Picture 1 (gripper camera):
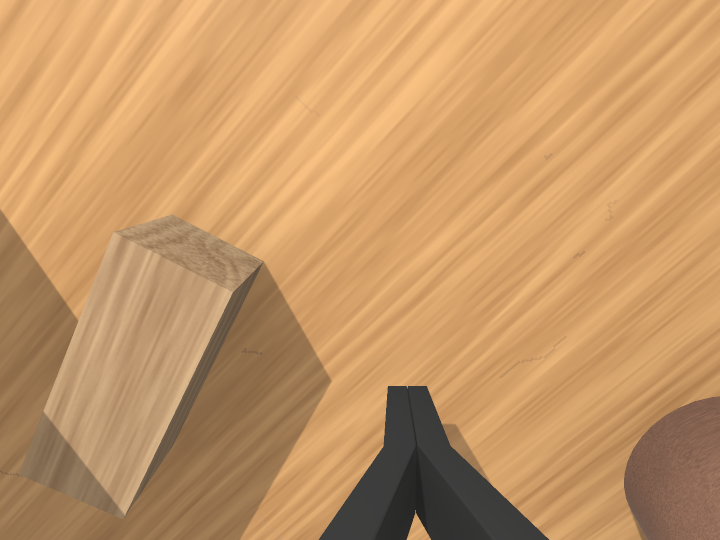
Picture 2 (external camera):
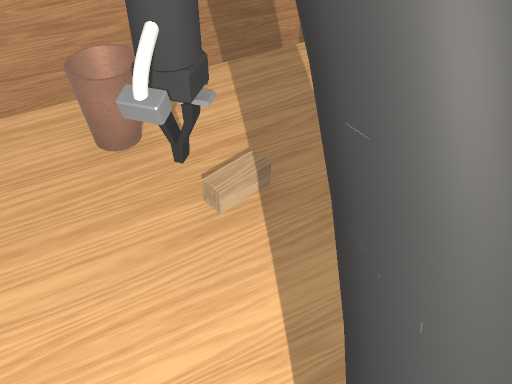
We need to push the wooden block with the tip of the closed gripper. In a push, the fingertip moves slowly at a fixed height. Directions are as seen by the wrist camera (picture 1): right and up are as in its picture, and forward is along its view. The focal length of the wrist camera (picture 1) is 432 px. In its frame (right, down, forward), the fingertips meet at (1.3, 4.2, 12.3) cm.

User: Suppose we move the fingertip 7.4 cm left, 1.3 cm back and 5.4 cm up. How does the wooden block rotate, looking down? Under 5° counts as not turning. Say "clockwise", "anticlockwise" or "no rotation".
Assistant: anticlockwise

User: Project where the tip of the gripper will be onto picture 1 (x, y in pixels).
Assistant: (124, 220)

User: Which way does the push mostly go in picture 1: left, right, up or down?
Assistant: left
